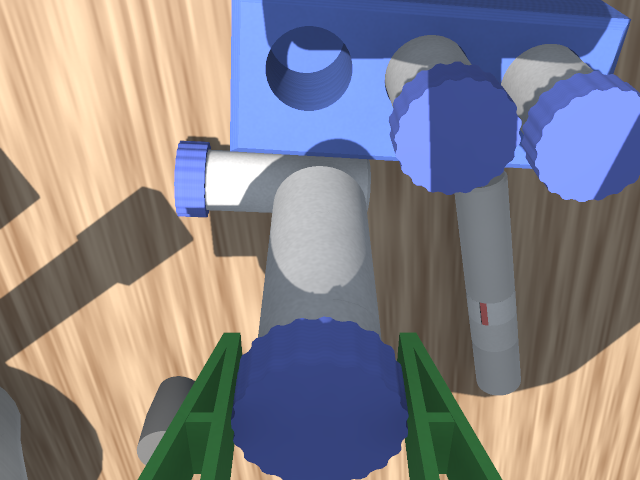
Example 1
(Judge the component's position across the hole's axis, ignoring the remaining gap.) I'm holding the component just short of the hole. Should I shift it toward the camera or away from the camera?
I should shift it toward the camera.

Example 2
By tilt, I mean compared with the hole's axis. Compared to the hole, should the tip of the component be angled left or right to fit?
Left.

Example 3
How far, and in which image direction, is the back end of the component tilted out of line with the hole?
2° to the left

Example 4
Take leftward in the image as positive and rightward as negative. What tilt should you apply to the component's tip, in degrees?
2°
